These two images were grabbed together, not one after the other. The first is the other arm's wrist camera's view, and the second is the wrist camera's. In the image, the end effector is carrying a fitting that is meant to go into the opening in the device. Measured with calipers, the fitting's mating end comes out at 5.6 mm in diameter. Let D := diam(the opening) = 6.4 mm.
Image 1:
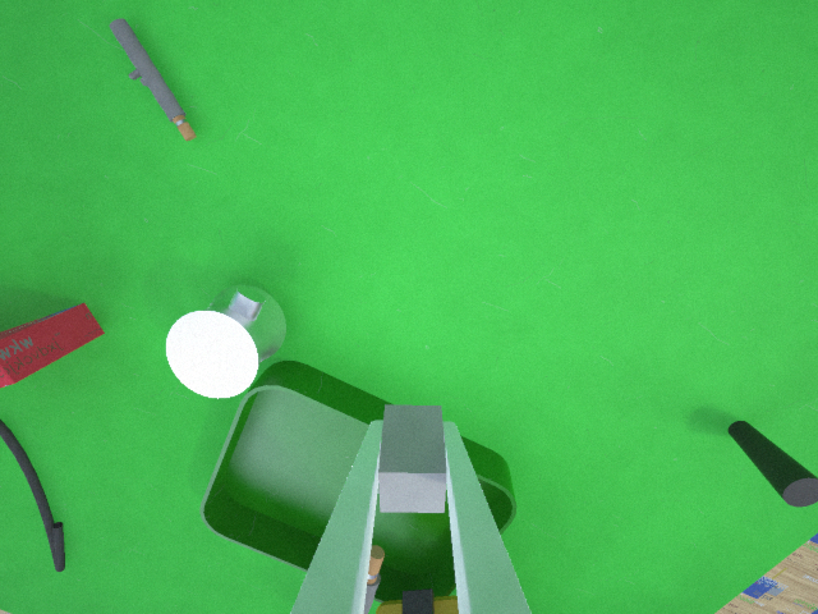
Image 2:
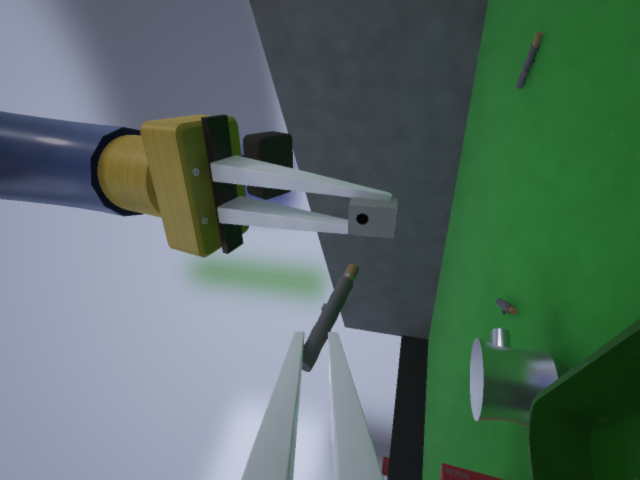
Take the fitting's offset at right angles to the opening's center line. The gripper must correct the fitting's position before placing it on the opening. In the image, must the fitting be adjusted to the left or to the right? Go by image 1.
To the right
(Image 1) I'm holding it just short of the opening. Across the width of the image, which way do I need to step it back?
To the right.
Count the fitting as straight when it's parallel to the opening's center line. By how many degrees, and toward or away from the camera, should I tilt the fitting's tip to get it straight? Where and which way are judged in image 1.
14 degrees, toward the camera.
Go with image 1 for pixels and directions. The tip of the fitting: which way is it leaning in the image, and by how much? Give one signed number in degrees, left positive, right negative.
-17°
